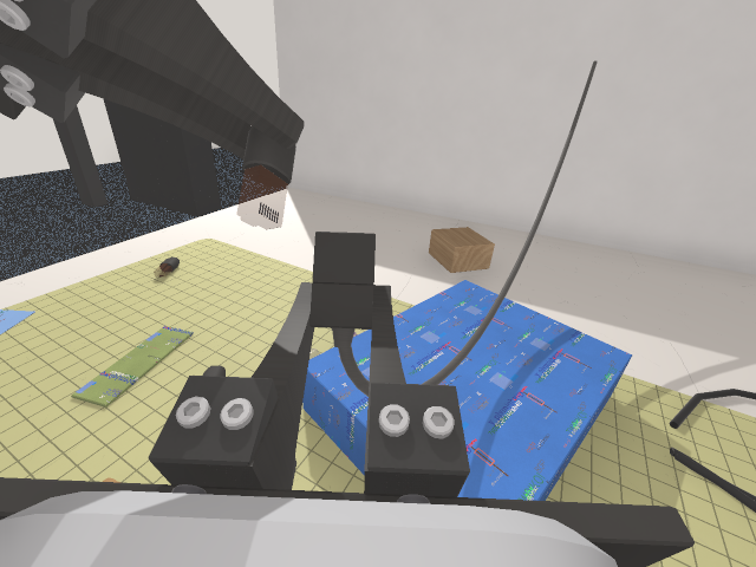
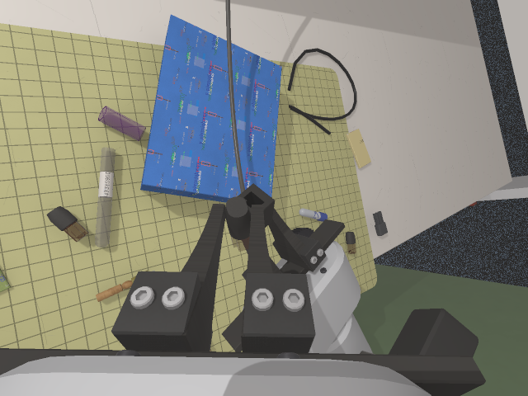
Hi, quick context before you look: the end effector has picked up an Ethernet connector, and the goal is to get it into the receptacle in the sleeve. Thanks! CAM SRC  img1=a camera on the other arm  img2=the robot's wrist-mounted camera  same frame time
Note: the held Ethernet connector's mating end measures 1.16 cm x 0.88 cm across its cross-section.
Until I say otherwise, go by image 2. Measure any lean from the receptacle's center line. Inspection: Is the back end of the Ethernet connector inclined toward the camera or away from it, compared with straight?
The back end is inclined 5° away from the camera.
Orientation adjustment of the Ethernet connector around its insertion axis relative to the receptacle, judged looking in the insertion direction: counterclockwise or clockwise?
counterclockwise
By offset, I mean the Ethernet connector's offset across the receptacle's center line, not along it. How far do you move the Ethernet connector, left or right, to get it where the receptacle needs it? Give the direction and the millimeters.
7.9 mm right
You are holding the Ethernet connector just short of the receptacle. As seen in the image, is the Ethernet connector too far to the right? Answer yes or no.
No
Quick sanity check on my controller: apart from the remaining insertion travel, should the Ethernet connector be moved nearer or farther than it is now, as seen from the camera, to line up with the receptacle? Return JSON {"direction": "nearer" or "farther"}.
{"direction": "farther"}
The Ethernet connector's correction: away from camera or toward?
Away from the camera.
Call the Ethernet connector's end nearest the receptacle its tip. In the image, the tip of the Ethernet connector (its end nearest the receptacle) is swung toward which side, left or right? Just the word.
right
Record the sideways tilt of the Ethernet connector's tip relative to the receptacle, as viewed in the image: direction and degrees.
Right, 2°
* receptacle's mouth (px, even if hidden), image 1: (347, 240)
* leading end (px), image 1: (259, 221)
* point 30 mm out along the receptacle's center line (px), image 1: (351, 156)
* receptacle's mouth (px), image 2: (253, 199)
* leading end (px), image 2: (242, 241)
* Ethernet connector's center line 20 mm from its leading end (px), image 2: (239, 222)
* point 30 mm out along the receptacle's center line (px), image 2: (254, 169)
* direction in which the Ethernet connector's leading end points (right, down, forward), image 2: [0.01, 0.63, 0.78]
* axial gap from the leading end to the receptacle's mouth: 0.7 mm
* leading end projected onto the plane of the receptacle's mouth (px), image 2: (242, 241)
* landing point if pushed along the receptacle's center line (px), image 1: (259, 224)
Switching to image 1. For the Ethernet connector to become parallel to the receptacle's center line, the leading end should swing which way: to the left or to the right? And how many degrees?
3 degrees right
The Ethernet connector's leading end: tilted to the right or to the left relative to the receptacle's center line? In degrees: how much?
3 degrees left
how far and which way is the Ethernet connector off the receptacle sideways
27.6 mm left
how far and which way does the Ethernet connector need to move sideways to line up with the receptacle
27.6 mm right
